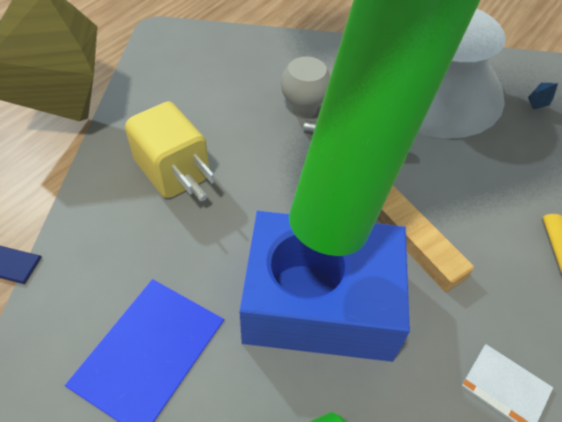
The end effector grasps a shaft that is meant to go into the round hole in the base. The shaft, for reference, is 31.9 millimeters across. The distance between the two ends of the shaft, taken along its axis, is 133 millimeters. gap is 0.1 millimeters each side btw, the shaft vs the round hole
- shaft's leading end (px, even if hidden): [327, 227]
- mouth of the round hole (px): [308, 261]
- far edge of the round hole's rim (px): [313, 231]
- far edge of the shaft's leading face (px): [330, 203]
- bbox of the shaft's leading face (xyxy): [292, 202, 361, 254]
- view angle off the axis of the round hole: 32 degrees
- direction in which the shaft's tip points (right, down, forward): [-0.20, 0.69, 0.69]
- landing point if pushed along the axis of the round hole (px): [321, 260]
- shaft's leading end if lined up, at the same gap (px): [313, 228]
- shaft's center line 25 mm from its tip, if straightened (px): [334, 186]
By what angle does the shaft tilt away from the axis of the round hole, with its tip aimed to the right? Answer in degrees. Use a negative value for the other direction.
-8
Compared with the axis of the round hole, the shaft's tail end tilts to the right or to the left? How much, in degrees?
8 degrees right
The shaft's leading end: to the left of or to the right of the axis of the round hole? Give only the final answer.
right
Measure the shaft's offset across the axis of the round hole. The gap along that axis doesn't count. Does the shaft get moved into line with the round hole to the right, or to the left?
left
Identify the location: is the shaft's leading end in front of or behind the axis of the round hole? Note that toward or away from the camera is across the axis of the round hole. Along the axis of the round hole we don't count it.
behind
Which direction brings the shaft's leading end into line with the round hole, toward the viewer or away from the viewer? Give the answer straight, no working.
toward
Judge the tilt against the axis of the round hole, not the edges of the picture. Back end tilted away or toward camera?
away
